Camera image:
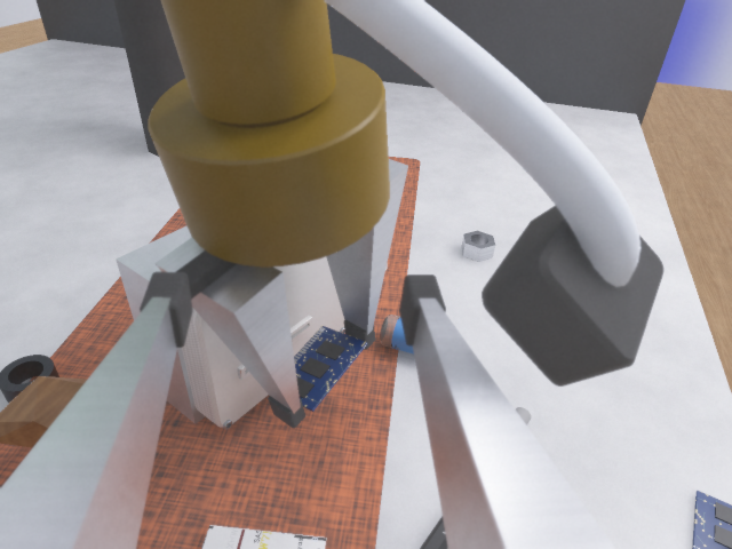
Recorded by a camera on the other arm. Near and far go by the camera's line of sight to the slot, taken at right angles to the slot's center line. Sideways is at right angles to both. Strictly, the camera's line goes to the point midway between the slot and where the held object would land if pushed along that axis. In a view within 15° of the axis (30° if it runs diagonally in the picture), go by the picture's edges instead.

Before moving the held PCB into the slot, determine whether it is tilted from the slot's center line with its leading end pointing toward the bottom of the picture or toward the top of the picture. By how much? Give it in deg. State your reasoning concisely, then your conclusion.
Leading end at (295, 355)
30 mm back along its center line: (337, 373)
If it were straight, that would be at (336, 381)
The difference has a component of 7.0 px toward the top of the picture
At about 1.9 px/mm, that's 7.0 / 1.9 = 3.7 mm
Its back end leans asin(3.7 / 30) = 7° that way, so its leading end points toward the bottom of the picture
=> Down, 7 degrees
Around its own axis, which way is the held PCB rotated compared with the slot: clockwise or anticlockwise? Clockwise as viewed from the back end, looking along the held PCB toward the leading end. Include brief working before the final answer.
Across its leading end, its midline runs from (267, 387) to (321, 326)
Matched to the slot, that would run from (265, 381) to (323, 332)
So it's rolled about 10° anticlockwise
=> Anticlockwise
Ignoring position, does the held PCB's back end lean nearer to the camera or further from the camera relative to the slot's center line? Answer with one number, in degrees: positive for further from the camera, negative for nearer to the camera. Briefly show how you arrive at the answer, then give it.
Leading end at (295, 355)
30 mm back along its center line: (337, 373)
If it were straight, that would be at (336, 381)
The difference has a component of 2.7 px nearer to the camera
At about 0.81 px/mm, that's 2.7 / 0.81 = 3.3 mm
Its back end leans asin(3.3 / 30) = 6° that way, so its leading end points further from the camera
=> -6
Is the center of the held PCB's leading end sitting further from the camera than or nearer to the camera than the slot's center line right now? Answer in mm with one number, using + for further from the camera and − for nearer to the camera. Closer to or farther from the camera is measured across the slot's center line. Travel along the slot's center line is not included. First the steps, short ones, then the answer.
Leading end at (295, 355), slot at (279, 347)
Gap along the axis ≈ 11.4 mm
Pushed straight in, it lands at (281, 346)
Its miss has a component of 1.6 px further from the camera
Scale that way ≈ 0.94 px/mm
Offset = 1.6 / 0.94 = 1.7 mm
=> 1.7
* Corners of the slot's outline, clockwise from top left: (244, 370), (309, 322), (309, 326), (245, 374)
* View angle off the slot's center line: 57 degrees
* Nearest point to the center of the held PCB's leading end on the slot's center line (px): (293, 356)
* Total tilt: 9 degrees
